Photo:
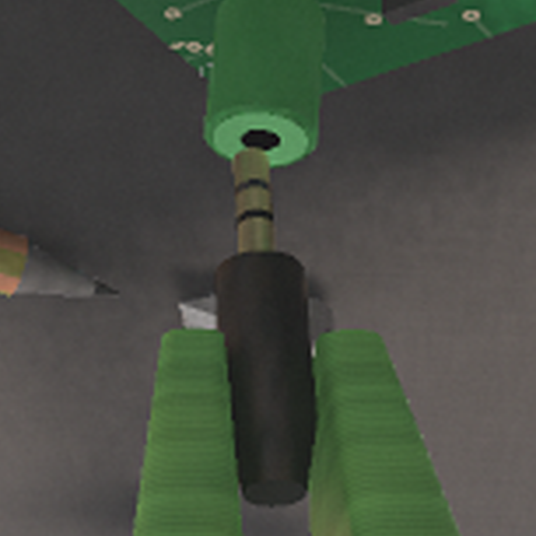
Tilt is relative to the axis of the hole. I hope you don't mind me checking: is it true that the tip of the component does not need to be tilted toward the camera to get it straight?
No

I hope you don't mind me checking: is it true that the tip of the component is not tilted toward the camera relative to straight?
Yes

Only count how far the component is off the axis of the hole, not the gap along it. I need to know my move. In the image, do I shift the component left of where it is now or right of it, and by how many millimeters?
Right of it, 1 mm

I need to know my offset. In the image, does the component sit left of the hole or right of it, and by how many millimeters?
Left of it, 1 mm

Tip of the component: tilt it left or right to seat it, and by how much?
Right by 7°

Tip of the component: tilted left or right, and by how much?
Left by 7°
